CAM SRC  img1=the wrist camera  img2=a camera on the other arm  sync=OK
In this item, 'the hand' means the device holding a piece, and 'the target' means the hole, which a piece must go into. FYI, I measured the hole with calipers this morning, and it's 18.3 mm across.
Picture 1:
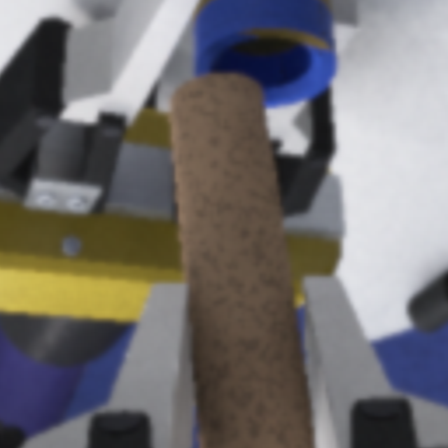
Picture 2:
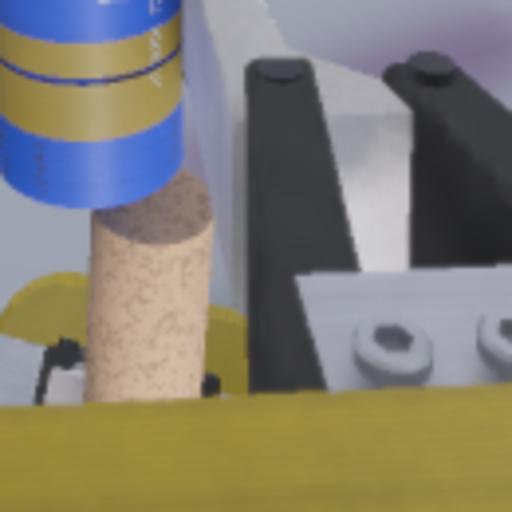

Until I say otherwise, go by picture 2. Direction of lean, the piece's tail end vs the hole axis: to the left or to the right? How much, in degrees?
left, 3°
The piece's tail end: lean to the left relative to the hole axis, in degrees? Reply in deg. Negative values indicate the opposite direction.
3
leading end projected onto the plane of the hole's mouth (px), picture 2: [153, 160]
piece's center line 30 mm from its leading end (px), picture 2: [143, 369]
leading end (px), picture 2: [153, 201]
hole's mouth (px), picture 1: [266, 70]
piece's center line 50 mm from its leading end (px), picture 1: [247, 356]
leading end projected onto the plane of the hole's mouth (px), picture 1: [215, 72]
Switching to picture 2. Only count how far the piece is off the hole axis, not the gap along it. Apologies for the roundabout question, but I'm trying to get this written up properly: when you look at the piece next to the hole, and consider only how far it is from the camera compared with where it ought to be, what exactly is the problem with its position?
It's too close to the camera
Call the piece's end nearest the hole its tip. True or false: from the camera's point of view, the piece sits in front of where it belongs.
True
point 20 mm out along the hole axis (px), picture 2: [92, 269]
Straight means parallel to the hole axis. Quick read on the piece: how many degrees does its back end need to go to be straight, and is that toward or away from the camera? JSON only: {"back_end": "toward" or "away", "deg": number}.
{"back_end": "toward", "deg": 4}
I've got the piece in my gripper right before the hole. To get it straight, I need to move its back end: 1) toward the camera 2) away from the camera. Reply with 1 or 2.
1
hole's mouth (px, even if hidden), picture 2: [89, 148]
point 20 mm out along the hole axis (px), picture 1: [271, 161]
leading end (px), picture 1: [216, 101]
